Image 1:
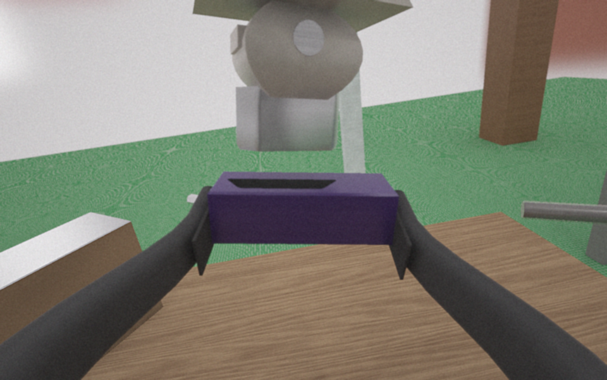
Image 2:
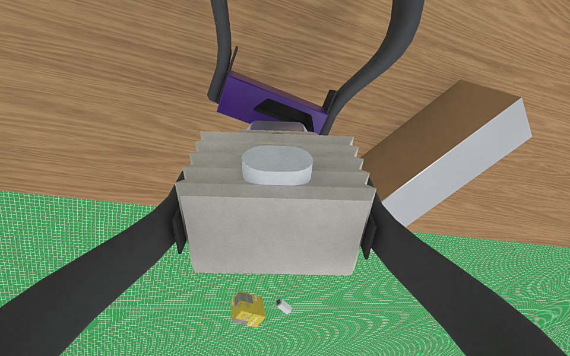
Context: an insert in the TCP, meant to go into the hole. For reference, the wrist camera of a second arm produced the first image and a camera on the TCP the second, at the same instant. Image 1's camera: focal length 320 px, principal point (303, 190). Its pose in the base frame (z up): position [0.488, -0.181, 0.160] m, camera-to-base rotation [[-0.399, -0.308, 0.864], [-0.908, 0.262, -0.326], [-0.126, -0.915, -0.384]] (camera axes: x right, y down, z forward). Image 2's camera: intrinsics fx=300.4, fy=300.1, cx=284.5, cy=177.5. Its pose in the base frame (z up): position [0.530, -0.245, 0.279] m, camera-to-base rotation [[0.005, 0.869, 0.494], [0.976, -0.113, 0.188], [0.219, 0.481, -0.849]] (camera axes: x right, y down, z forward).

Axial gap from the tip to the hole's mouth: 0.0095 m
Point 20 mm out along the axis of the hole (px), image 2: (290, 125)

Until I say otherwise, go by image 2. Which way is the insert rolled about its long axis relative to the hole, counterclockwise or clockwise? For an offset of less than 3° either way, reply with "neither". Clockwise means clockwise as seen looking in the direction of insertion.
Counterclockwise

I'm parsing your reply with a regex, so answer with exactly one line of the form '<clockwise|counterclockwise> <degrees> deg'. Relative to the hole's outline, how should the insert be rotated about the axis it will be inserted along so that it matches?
clockwise 20.1 deg
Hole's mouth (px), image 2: (287, 114)
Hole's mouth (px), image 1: (281, 183)

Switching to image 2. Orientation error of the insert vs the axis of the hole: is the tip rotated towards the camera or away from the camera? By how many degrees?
6.4° towards

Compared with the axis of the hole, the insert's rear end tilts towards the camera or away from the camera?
Away
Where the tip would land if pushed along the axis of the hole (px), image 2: (276, 123)
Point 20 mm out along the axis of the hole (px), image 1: (280, 121)
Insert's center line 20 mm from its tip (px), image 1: (294, 86)
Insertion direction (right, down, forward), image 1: [-0.02, 0.93, 0.37]

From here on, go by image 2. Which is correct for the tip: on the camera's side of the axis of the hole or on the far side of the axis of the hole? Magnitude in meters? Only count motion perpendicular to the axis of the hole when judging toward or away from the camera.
0.0035 m to the far side
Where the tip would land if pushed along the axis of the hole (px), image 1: (293, 176)

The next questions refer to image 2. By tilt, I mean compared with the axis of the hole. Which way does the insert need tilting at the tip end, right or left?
Left
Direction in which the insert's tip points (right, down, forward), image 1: [-0.03, 0.97, 0.23]
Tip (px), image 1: (293, 149)
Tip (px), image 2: (277, 128)
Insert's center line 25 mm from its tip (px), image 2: (276, 152)

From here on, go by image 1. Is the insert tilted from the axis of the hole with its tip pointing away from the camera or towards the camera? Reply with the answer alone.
Towards

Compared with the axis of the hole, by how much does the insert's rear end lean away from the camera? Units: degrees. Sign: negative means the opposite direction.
8.3
